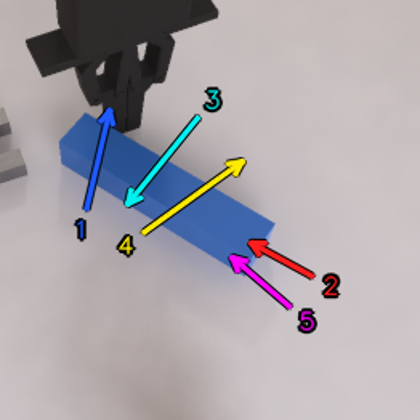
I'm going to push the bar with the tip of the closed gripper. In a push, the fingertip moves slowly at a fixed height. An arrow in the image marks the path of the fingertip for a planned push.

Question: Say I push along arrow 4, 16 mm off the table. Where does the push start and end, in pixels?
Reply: From [143, 232] to [242, 161]

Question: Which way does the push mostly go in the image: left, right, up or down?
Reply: right

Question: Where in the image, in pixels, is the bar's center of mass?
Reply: [162, 192]

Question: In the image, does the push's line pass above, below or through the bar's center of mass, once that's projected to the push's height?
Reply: Below it

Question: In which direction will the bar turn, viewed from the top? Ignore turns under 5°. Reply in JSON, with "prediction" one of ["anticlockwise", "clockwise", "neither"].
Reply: {"prediction": "anticlockwise"}
